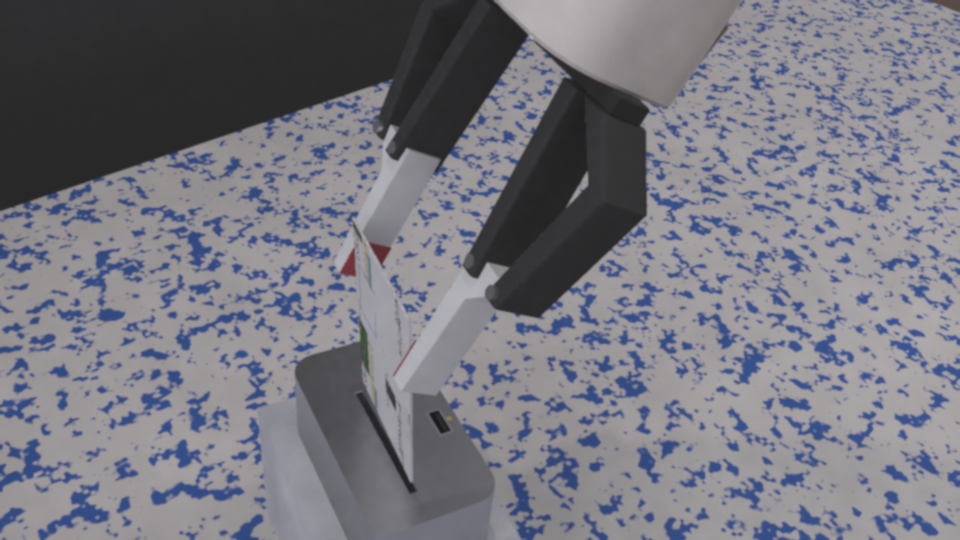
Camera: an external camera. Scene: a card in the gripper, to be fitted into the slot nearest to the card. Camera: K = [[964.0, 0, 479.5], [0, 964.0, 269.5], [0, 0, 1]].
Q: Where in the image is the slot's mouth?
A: (384, 439)

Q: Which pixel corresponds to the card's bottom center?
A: (386, 429)

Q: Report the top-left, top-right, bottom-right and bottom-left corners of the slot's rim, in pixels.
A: (355, 393), (361, 391), (416, 491), (409, 493)

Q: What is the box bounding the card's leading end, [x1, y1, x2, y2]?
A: [363, 382, 411, 480]

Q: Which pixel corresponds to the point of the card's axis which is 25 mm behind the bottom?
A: (385, 387)

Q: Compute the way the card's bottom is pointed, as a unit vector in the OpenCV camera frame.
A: [-0.04, 0.74, 0.68]

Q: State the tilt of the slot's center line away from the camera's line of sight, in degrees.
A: 41

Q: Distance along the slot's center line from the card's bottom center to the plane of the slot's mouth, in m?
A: 0.0083 m

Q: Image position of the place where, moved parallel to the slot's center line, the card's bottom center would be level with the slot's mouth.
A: (386, 443)

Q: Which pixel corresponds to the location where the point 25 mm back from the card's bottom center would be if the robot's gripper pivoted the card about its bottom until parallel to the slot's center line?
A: (388, 384)

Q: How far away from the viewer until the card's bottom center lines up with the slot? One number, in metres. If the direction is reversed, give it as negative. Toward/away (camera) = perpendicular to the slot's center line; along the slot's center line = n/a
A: 0.0017

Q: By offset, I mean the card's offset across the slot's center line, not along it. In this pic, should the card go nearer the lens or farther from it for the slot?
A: Farther

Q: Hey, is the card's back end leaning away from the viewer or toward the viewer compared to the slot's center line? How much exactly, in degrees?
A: 3 degrees toward

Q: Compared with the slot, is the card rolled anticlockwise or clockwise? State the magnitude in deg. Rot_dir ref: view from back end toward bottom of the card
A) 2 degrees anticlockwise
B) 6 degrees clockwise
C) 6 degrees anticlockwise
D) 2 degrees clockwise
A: D

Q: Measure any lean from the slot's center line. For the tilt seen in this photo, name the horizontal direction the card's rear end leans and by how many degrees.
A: Left, 3°
